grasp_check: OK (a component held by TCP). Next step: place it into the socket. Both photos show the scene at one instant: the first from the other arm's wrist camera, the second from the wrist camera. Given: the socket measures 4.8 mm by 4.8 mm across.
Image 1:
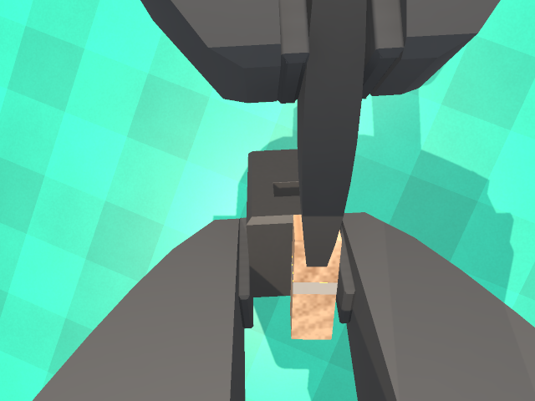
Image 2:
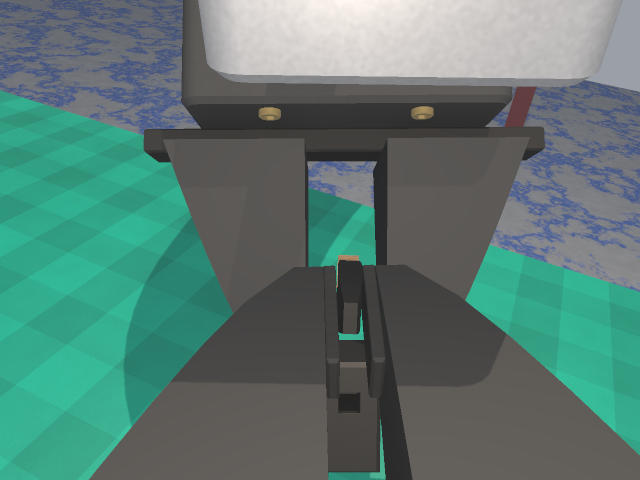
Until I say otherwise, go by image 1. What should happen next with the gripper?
Swing the component's back end 2 deg left, pivoting on its leading end. Twist it 2 deg counterclockwise, as seen from its back end. Move the component 2.8 mm left and 31.2 mm away from the camera. Then guide it straight in.
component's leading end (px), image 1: (309, 325)
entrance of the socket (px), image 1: (287, 188)
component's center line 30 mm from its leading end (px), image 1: (329, 40)
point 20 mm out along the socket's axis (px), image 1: (285, 71)
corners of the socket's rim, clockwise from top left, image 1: (273, 182), (300, 181), (303, 195), (274, 196)
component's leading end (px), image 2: (347, 264)
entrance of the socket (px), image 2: (349, 403)
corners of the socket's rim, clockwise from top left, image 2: (338, 392), (360, 392), (360, 413), (338, 413)
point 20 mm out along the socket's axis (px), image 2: (355, 450)
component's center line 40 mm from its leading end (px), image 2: (350, 317)
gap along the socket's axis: 0.4 mm
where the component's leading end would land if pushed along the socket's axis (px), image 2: (347, 264)
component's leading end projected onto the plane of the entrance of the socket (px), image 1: (309, 327)
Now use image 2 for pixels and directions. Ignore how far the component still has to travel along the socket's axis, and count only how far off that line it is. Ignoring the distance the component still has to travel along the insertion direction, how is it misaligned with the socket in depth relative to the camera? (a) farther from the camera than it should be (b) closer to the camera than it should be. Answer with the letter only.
b
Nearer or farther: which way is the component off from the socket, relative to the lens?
Nearer
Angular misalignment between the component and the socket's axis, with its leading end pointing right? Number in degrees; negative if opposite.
2
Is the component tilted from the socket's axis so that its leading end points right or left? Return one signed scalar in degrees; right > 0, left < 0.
2
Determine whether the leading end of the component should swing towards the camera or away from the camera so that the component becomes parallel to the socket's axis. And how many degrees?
0 deg
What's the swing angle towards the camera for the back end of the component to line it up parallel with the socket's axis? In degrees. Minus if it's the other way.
0
